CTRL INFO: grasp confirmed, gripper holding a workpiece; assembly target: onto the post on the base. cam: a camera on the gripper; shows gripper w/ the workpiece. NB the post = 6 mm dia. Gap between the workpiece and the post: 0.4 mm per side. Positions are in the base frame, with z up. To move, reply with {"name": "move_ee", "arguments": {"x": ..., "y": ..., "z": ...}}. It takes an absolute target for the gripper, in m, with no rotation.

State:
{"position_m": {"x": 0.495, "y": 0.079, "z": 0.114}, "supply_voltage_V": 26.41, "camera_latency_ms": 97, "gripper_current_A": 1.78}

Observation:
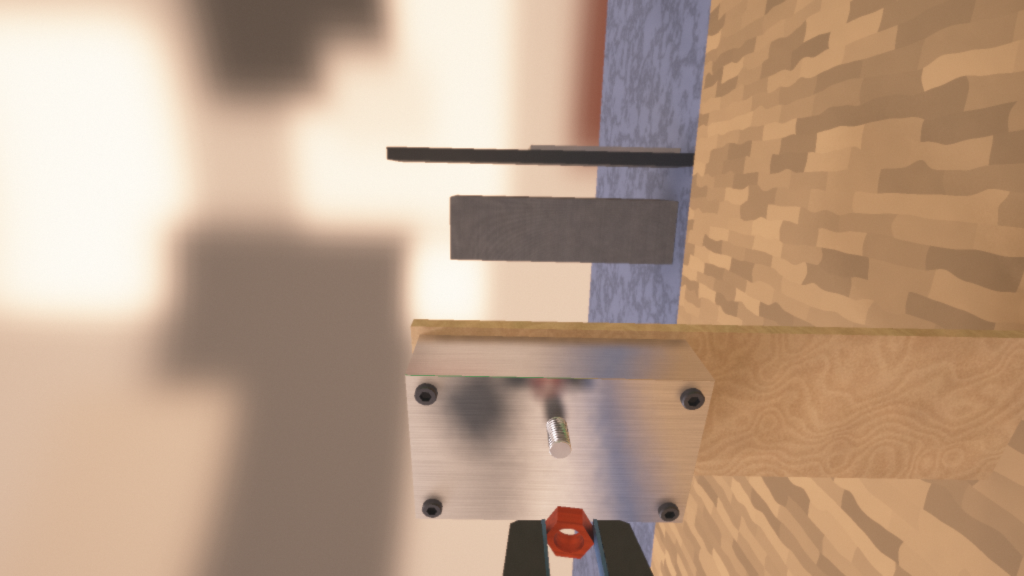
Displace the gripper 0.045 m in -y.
{"name": "move_ee", "arguments": {"x": 0.495, "y": 0.034, "z": 0.114}}
